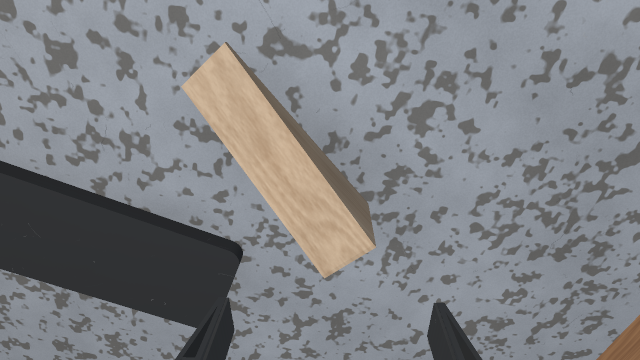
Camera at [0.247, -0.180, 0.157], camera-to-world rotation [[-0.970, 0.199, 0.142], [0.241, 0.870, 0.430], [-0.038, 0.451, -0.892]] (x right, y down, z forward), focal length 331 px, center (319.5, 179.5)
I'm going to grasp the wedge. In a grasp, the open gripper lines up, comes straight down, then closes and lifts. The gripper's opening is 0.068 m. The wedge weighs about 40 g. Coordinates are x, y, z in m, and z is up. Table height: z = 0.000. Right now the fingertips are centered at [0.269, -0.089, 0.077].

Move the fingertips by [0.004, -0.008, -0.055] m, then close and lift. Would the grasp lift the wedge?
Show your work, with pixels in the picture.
Open fingertips: [249, 212] and [390, 214]
Their height above the table: 0.022 m
Way in: clear.
The fingers overlap it by 0.016 m from their tips.
Width at the pads: 0.050 m
Once gripped, the pads press on it about 5° from head-on.
Weight: about 40 g
Center of mass: [300, 181], 0.019 m horizontally from the middle of where it's gripped
The pads can hold that.
Answer: Yes
